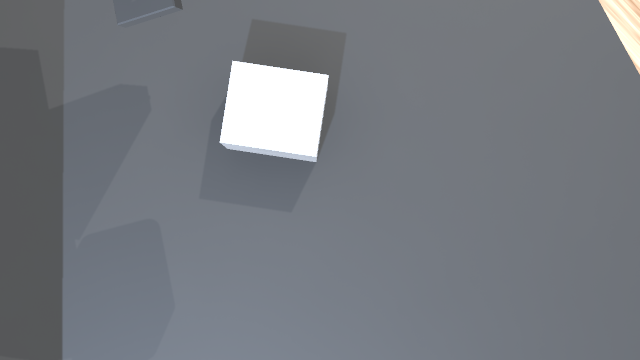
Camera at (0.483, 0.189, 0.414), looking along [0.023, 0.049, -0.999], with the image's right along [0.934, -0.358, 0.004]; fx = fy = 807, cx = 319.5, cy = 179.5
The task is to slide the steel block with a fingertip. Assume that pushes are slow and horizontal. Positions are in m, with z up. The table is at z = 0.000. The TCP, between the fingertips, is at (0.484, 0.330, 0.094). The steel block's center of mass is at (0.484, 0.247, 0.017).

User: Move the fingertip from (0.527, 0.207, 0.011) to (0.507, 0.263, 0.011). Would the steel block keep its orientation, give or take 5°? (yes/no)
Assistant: no
